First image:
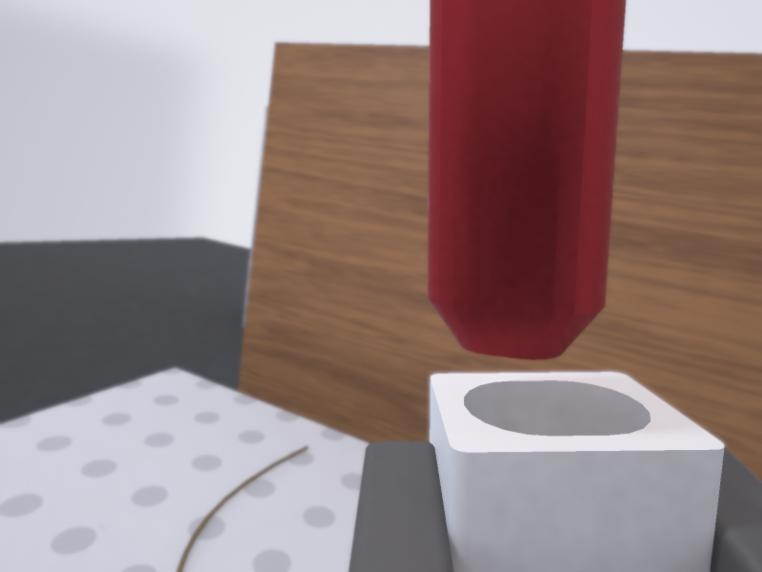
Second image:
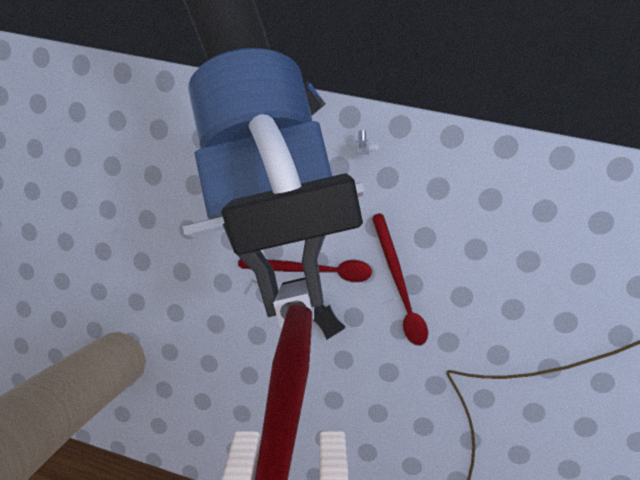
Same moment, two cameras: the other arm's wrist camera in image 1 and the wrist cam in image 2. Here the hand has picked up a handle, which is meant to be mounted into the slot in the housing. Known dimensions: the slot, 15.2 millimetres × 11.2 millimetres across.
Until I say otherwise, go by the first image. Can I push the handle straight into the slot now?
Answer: Not yet. Turn the handle 25 degrees counterclockwise, as seen from its back end. Shift the handle 3.7 mm right and 1.5 mm farther from the camera. Then slide it straight in.
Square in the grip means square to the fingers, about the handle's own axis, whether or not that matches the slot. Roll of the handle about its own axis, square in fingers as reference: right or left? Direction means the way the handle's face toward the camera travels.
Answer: Left
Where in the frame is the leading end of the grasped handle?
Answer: (509, 346)
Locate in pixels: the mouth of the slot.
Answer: (553, 404)
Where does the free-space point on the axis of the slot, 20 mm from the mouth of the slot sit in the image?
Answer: (565, 164)
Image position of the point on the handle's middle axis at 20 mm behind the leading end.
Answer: (519, 93)
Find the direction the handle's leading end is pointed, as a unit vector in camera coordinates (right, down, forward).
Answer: [0.01, 0.99, 0.16]
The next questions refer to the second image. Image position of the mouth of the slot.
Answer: (293, 311)
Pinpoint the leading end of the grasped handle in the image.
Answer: (299, 311)
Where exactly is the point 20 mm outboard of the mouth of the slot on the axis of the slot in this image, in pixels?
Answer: (290, 323)
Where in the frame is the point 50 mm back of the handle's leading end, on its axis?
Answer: (293, 352)
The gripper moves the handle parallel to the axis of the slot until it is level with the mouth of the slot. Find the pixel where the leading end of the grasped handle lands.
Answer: (300, 308)
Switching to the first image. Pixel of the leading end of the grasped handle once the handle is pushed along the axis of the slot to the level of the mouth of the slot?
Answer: (507, 406)
